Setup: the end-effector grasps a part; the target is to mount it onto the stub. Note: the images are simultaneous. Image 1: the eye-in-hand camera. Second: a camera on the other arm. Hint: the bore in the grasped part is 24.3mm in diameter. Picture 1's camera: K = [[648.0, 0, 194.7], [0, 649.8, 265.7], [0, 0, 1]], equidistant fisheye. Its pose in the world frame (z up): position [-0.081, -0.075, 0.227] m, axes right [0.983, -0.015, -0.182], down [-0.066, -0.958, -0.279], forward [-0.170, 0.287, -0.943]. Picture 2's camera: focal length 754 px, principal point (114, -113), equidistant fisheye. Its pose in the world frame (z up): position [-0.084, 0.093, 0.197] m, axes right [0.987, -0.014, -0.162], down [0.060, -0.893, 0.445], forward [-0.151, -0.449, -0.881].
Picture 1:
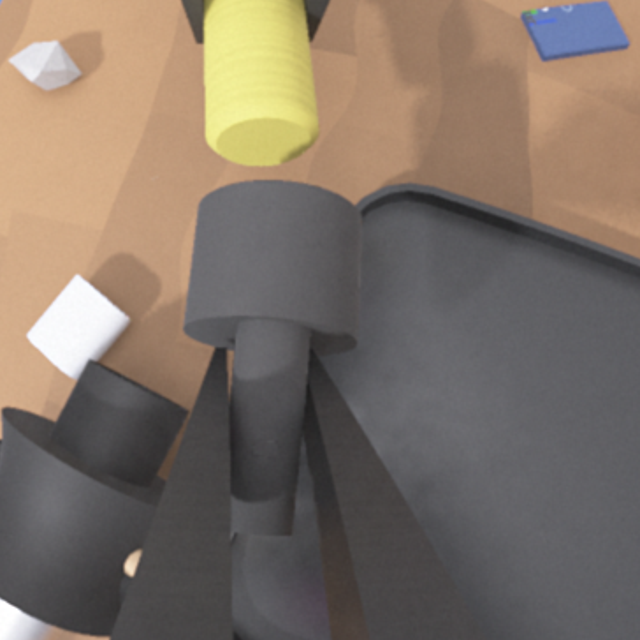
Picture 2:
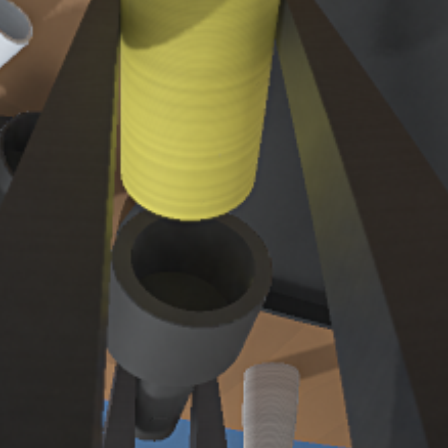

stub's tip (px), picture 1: (263, 143)
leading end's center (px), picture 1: (279, 216)
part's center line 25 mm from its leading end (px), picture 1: (269, 344)
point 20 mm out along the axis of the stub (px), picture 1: (268, 231)
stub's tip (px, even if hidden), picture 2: (187, 178)
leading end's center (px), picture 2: (193, 260)
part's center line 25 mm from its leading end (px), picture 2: (172, 327)
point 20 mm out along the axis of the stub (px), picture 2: (181, 247)
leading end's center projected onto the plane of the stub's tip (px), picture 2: (200, 195)
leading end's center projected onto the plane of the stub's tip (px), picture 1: (274, 132)
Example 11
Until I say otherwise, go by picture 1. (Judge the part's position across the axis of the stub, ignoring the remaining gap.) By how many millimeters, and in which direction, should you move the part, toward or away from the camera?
4.3 mm away from the camera
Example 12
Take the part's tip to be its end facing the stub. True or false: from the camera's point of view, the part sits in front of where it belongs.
True
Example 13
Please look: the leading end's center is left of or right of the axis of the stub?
right
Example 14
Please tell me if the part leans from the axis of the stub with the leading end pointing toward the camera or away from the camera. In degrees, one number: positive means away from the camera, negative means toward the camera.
-0.6
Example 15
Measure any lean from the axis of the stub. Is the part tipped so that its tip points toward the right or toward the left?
Its tip points toward the right.
